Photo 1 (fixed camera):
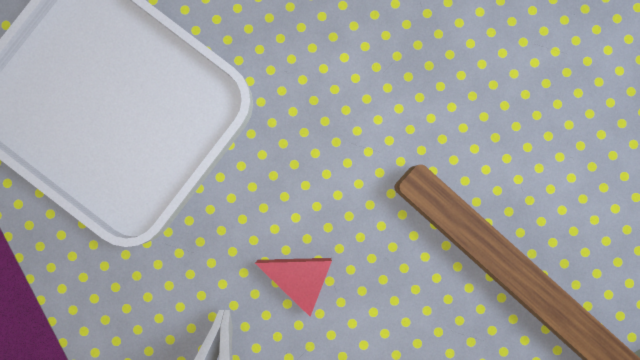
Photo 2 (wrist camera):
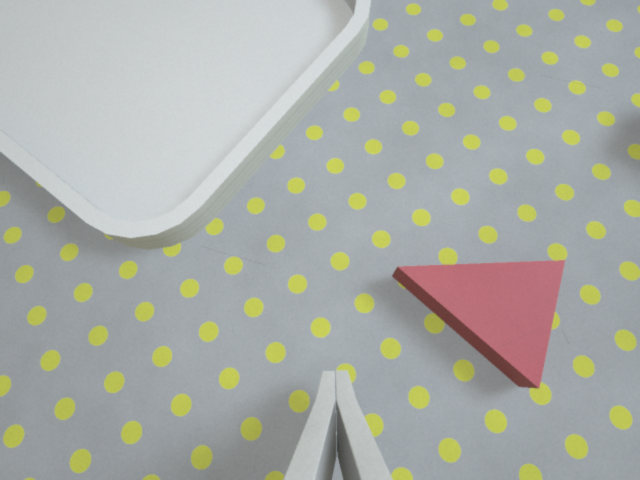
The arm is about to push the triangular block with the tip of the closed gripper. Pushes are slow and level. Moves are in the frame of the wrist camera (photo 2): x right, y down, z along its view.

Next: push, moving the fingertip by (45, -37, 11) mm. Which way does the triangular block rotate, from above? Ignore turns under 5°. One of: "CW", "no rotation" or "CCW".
CW
